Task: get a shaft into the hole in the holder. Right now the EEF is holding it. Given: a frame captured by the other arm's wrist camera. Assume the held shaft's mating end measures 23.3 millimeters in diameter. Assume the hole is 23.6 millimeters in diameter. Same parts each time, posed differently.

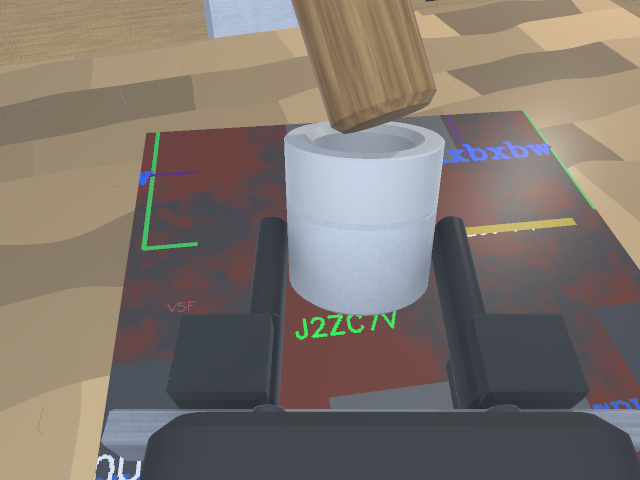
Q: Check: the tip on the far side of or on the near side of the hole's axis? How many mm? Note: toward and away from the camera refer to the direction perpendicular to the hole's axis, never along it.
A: Near side, 2.4 mm
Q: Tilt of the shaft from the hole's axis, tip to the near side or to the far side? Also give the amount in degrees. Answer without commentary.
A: Near side, 18.2 degrees
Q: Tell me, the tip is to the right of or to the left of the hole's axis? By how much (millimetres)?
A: Right, 4.6 mm
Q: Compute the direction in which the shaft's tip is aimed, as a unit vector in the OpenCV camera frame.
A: [0.31, 0.95, 0.10]

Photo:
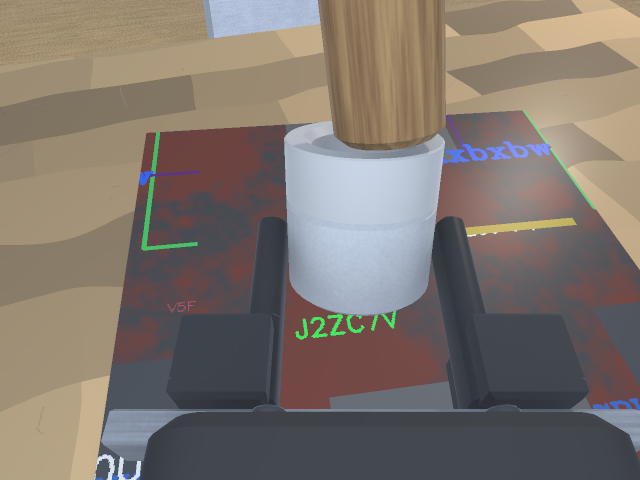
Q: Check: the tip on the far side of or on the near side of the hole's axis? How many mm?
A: Near side, 5.0 mm
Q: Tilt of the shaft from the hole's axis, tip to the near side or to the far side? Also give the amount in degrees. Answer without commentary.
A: Far side, 1.7 degrees
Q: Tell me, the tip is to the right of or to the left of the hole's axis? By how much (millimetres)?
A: Right, 5.6 mm
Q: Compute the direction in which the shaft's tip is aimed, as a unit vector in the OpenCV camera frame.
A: [0.13, 0.88, 0.45]

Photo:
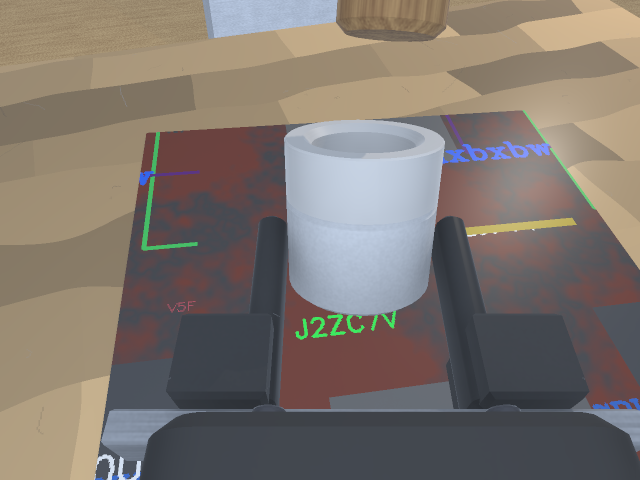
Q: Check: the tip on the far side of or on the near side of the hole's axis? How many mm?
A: Far side, 5.6 mm
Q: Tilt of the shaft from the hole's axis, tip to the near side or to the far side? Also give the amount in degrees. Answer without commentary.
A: Near side, 9.1 degrees
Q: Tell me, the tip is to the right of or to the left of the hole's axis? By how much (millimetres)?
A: Right, 4.5 mm
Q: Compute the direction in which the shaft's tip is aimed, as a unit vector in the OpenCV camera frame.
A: [-0.07, 0.95, 0.30]

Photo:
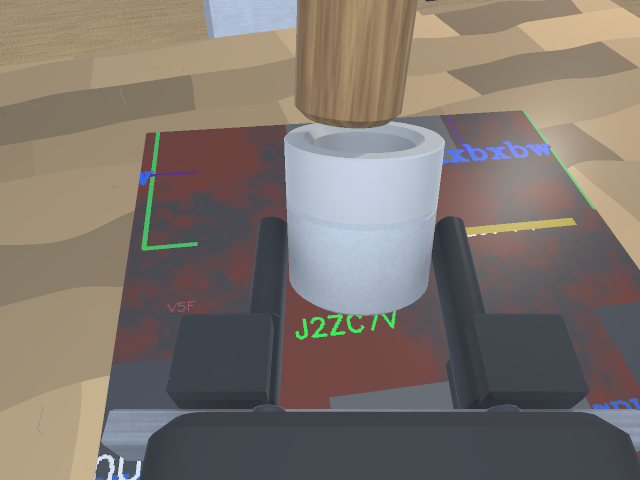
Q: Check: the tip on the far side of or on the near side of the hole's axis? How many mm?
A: Near side, 0.6 mm
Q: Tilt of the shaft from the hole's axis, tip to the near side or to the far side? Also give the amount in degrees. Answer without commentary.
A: Far side, 3.5 degrees
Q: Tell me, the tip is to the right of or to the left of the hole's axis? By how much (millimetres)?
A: Left, 3.8 mm
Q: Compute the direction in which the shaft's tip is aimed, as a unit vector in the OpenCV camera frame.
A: [-0.06, 0.86, 0.50]
